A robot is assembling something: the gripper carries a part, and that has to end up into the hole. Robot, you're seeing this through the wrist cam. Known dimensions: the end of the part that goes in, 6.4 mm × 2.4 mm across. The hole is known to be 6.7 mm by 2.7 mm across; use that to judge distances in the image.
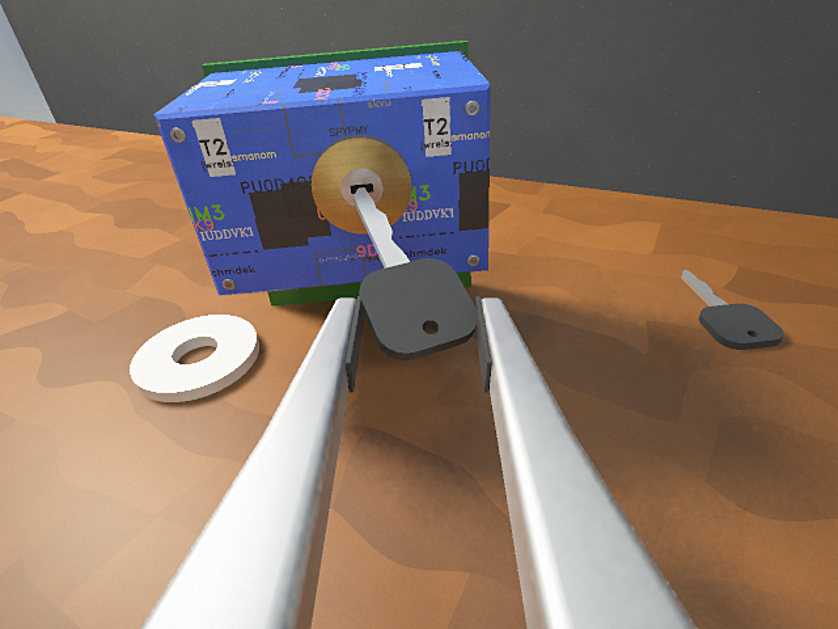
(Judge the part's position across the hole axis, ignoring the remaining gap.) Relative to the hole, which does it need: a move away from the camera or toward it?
away

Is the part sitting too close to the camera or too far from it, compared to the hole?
Too close

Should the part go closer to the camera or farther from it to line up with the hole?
Farther

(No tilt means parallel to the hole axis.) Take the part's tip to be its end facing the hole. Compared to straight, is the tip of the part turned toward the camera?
Yes

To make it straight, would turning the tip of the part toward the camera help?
No

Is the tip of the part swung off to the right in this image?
No.

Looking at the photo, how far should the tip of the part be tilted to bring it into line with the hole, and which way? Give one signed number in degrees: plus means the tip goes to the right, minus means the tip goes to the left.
21°

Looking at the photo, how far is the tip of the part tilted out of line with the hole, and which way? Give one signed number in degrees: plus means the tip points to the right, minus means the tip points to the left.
-21°
